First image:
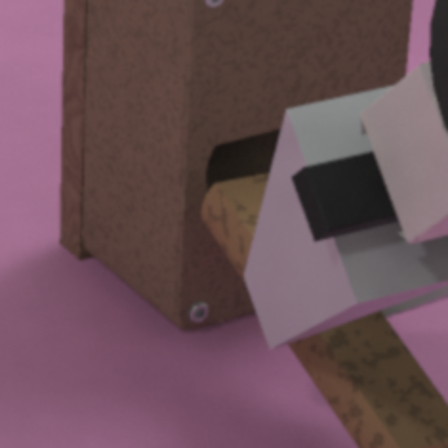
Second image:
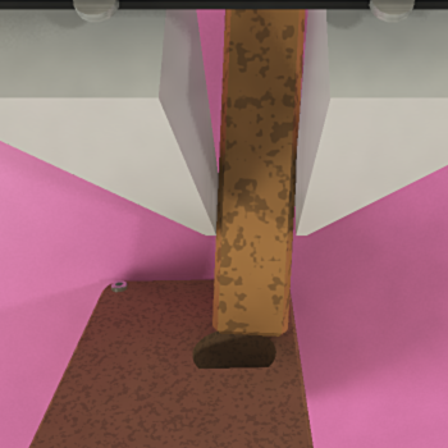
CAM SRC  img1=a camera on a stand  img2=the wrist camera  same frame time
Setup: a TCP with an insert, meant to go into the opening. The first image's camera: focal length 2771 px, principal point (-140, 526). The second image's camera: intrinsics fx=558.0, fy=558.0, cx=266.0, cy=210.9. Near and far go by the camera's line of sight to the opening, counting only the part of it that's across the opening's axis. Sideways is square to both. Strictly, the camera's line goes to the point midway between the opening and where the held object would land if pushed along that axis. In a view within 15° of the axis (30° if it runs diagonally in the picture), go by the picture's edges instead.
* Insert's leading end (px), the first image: (239, 193)
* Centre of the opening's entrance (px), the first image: (247, 163)
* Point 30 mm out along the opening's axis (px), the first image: (324, 220)
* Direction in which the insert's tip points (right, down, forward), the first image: [-0.38, -0.72, 0.58]
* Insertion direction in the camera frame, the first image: [-0.44, -0.50, 0.75]
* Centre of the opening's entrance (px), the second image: (234, 352)
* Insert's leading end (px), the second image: (250, 329)
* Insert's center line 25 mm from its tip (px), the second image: (254, 235)
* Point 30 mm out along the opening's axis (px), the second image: (231, 246)
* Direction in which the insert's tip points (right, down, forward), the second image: [-0.05, 0.99, 0.10]
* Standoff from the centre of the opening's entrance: 3.7 mm
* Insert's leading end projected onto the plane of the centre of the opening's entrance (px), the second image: (250, 341)
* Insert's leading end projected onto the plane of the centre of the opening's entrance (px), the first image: (230, 186)
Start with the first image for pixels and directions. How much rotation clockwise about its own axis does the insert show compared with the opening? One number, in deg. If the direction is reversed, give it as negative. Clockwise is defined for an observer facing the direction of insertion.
+2
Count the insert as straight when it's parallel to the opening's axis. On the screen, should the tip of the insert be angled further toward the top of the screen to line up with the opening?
No
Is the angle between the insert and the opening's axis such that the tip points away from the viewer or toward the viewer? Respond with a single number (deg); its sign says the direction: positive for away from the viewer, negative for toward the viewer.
-8
